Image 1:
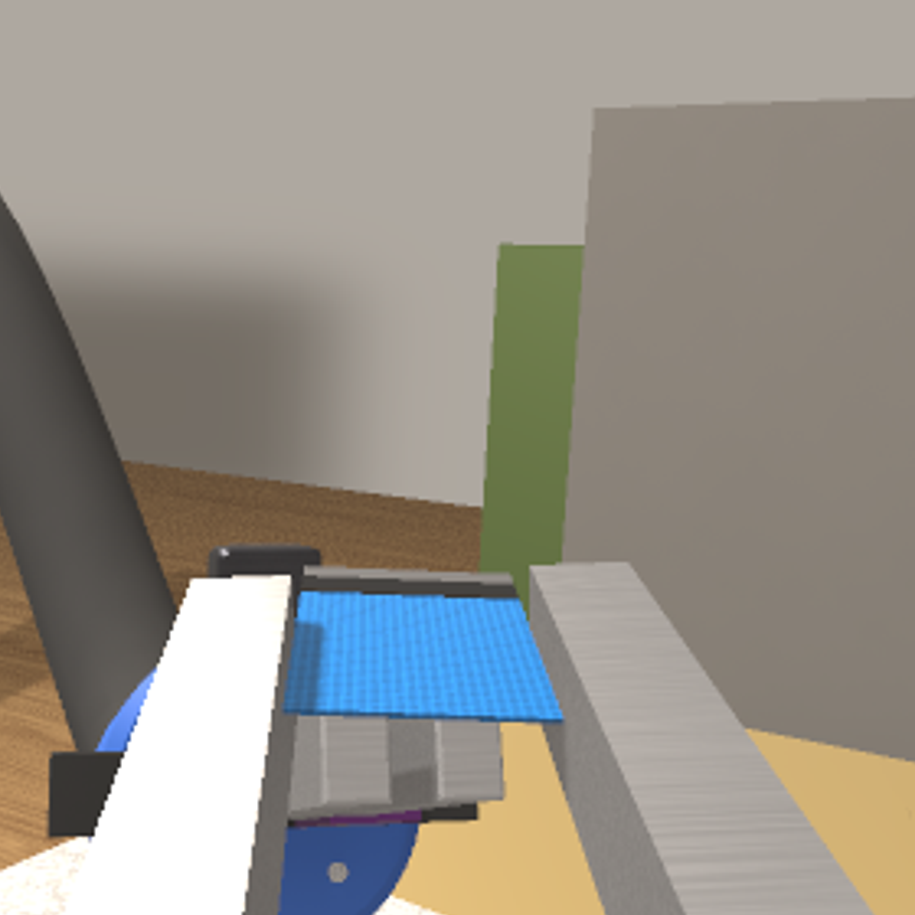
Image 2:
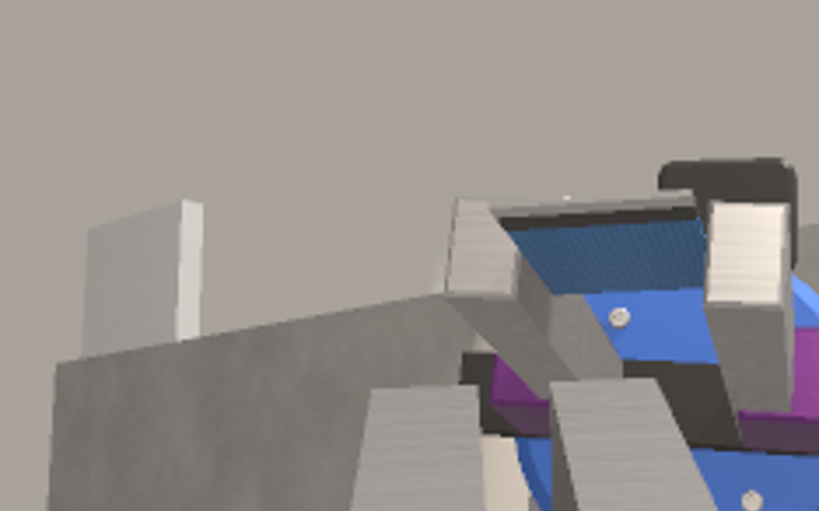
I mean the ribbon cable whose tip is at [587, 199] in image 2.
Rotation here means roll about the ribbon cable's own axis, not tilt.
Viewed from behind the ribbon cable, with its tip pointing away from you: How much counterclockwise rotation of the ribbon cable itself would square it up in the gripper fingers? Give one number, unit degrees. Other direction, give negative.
5
